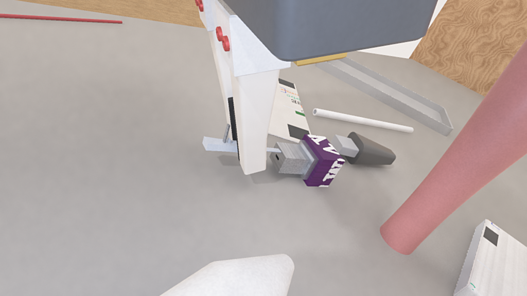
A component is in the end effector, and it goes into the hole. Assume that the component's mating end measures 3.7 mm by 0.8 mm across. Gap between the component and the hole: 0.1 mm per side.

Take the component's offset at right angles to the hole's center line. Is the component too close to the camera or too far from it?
Too close
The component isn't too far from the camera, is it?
No, it isn't.
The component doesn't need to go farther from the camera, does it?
Yes, it does.
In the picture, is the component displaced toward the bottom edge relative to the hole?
No
